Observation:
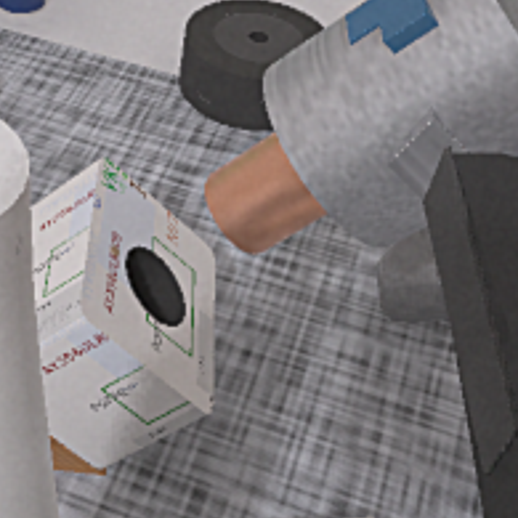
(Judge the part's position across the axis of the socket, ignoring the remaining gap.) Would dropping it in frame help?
Yes
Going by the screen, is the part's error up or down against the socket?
The error is up on the screen.
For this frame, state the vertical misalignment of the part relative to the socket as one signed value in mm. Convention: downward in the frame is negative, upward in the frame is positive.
+3 mm
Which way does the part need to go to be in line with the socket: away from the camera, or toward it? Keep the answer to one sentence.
It needs to go away from the camera.
